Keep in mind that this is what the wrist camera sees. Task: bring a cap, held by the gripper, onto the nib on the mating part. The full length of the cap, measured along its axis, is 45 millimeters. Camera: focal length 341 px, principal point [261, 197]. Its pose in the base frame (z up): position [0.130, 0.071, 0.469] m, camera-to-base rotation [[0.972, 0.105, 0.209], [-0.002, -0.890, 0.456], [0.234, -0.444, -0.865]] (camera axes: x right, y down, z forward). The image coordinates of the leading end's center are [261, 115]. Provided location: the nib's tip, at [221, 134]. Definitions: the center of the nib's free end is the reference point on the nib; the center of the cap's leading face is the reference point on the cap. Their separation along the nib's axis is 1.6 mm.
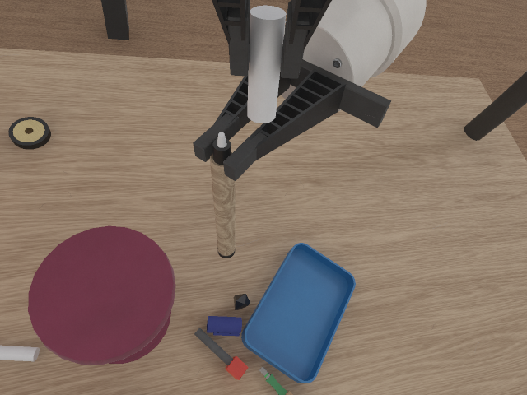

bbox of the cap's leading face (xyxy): [247, 107, 275, 123]
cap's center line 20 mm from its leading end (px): [263, 75]
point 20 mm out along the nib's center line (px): [219, 98]
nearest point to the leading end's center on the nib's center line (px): [221, 131]
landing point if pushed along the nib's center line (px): [261, 117]
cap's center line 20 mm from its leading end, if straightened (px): [264, 78]

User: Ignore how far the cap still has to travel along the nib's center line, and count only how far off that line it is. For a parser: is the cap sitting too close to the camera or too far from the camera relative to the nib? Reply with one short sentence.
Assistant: It is too far from the camera.

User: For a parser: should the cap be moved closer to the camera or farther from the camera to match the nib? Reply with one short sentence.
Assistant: It should be moved closer to the camera.

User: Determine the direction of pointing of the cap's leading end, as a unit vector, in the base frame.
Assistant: [0.17, -0.24, -0.95]

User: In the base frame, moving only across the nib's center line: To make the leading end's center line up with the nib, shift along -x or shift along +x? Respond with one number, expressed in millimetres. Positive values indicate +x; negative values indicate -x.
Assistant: -18.0

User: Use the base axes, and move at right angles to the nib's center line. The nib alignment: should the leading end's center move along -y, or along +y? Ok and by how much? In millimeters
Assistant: -y, 11.8 mm

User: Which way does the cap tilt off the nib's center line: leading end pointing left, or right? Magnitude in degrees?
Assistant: right, 1°

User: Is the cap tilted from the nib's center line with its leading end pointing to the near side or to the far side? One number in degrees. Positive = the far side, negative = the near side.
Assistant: -6

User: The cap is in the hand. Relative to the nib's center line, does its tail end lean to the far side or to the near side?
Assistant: far side

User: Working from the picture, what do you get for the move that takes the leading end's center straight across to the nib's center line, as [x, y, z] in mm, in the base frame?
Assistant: [-18.0, -11.8, -1.5]

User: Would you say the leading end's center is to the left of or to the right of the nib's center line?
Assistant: right

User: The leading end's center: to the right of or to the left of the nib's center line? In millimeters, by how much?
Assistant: right, 18.1 mm
